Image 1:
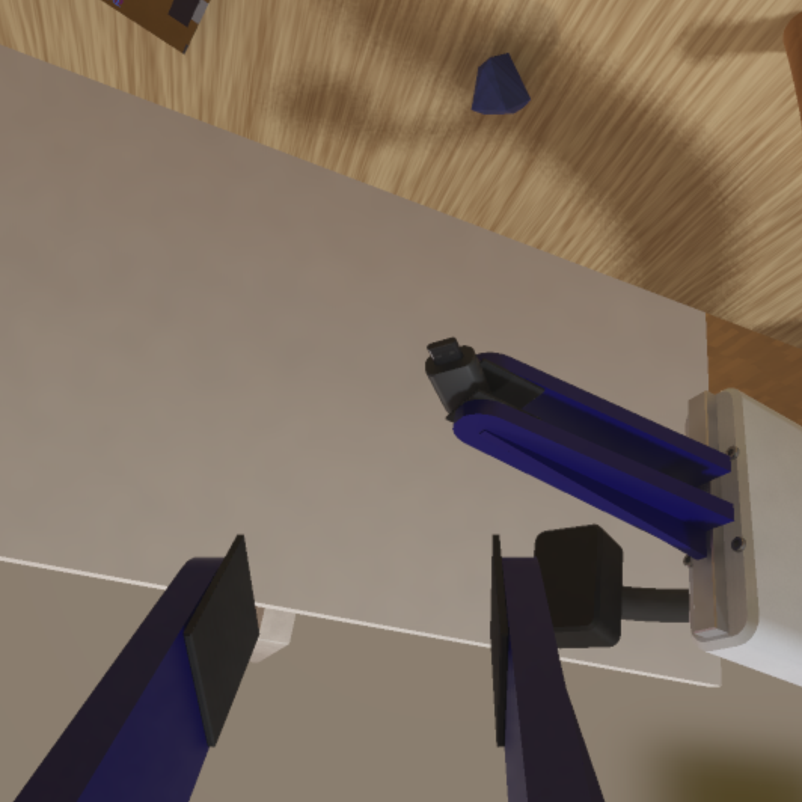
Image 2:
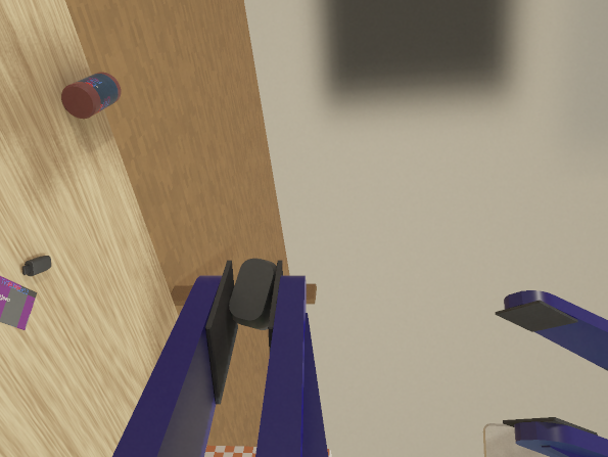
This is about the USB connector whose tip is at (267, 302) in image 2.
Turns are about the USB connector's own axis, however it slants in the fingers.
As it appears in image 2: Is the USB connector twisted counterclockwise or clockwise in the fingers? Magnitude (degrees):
15° clockwise

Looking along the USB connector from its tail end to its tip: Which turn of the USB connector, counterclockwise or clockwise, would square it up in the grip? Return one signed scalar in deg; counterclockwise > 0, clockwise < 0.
+15

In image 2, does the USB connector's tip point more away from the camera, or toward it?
Away
